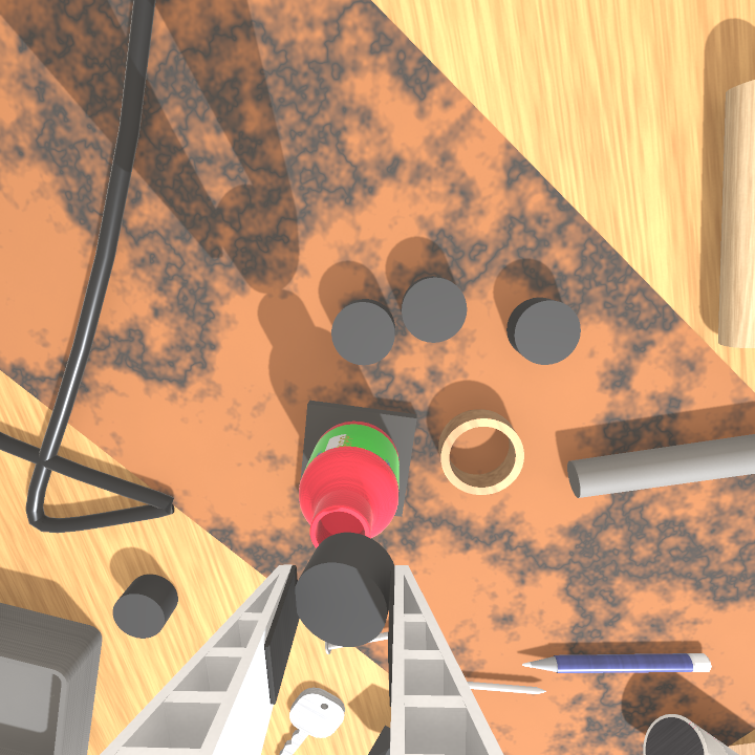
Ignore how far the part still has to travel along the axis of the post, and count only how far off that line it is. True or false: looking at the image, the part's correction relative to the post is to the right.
False

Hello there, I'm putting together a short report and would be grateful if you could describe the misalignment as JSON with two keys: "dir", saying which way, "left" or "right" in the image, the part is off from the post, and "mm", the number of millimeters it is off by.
{"dir": "right", "mm": 6}

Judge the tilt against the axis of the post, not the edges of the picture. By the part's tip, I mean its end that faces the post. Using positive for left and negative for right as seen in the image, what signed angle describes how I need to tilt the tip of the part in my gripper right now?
9.0°

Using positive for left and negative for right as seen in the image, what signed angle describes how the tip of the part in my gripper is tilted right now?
-9.0°

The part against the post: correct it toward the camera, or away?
away

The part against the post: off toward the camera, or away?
toward the camera

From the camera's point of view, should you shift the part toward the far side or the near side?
The far side
